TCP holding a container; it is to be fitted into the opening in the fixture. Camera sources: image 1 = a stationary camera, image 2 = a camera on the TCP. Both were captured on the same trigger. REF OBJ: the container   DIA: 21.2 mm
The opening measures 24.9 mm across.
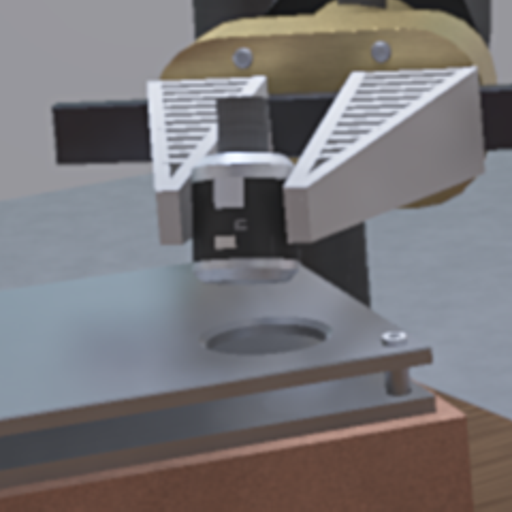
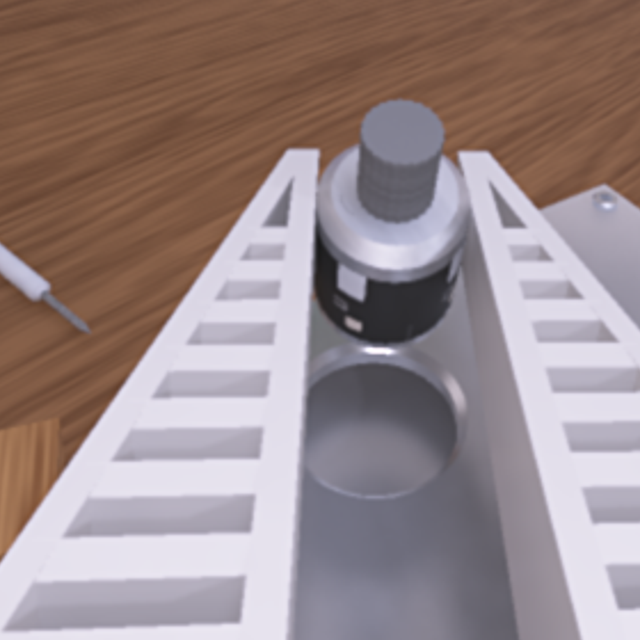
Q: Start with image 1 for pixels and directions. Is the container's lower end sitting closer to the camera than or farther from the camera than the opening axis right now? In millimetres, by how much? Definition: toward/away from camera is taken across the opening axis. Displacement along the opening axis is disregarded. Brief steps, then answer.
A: Image 1: leading end at (246, 281), opening at (265, 335)
Image 2: leading end at (382, 288), opening at (375, 411)
Let g be the gap along the axis, d the offset away from image 1's camera, and s the offset to the right in image 1
s ≈ -2.9 mm
In image 1 it looks 10.5 mm out along the axis: 0.96 g + 0.27 d = 10.5
In image 2 it looks 16.5 mm out along the axis: 0.67 g - 0.71 d - 0.22 s = 16.5
Solving: g = 13.6 mm, d = -9.5 mm
=> closer, 9.5 mm

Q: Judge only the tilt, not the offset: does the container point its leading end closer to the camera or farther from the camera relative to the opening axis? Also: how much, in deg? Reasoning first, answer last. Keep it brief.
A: If it were straight, the container would be seen about 76° from end-on
It's seen about 93° from end-on
Its top leans 93 - 76 = 17° farther from the camera, so its leading end points closer to the camera
=> closer, 17 degrees

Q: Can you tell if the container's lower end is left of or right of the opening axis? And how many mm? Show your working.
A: Leading end at (246, 281), opening at (265, 335)
Gap along the axis ≈ 13.6 mm
Pushed straight in, it lands at (251, 349)
Its miss has a component of 14.7 px left
Scale that way ≈ 4.98 px/mm
Offset = 14.7 / 4.98 = 3.0 mm
=> left, 3.0 mm

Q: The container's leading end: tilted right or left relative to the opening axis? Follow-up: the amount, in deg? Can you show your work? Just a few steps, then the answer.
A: Leading end at (246, 281)
30 mm back along its center line: (242, 130)
If it were straight, that would be at (234, 132)
The difference has a component of 8.4 px right
At about 5.01 px/mm, that's 8.4 / 5.01 = 1.7 mm
Its top leans asin(1.7 / 30) = 3° that way, so its leading end points left
=> left, 3 degrees

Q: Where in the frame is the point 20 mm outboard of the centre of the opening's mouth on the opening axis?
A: (257, 238)

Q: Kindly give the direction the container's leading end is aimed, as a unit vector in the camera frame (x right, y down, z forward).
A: [0.01, 0.97, -0.26]

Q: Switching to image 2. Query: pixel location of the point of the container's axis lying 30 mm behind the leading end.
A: (398, 163)

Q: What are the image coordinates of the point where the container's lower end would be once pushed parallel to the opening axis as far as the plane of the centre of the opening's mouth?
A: (378, 358)

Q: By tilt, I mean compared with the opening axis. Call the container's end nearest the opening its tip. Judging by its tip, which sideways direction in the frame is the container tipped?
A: Left

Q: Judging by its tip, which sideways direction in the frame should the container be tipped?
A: Right
